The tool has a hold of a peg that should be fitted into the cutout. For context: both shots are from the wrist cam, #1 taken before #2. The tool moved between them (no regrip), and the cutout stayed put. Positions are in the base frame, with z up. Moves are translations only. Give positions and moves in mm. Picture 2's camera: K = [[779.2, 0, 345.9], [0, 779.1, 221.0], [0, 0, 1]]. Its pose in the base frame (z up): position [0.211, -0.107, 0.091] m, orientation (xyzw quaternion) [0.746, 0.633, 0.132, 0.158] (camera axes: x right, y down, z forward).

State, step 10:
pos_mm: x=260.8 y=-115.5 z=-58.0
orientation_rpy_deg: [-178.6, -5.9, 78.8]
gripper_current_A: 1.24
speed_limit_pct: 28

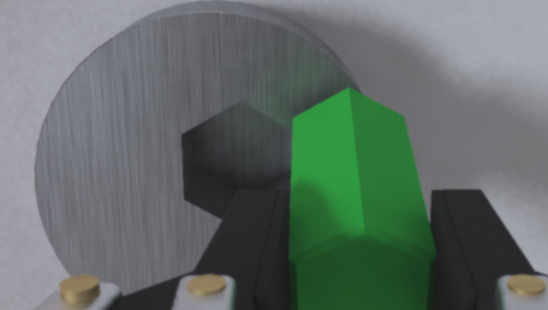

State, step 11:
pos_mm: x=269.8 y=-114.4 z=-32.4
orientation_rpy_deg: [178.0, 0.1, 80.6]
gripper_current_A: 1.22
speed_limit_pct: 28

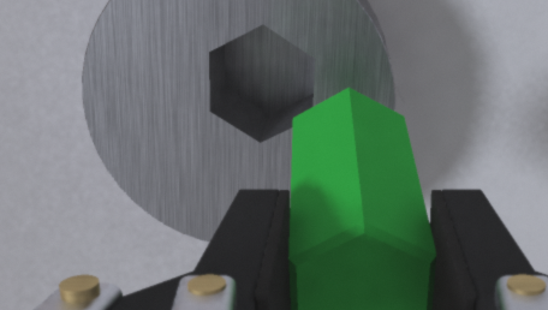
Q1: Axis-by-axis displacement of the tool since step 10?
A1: x=9.0 y=1.1 z=25.6

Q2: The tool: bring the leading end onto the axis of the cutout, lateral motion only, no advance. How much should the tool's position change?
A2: x=-8.9 y=-20.6 z=0.0

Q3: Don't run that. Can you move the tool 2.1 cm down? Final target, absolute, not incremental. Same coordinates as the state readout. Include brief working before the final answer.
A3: Now at x=269.8 y=-114.4 z=-32.4
Move by x=0.0 y=0.0 z=-21.0
x: 269.8 + 0.0 = 269.8
y: -114.4 + 0.0 = -114.4
z: -32.4 - 21.0 = -53.4
So: x=269.8 y=-114.4 z=-53.4

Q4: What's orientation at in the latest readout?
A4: [178.0, 0.1, 80.6]
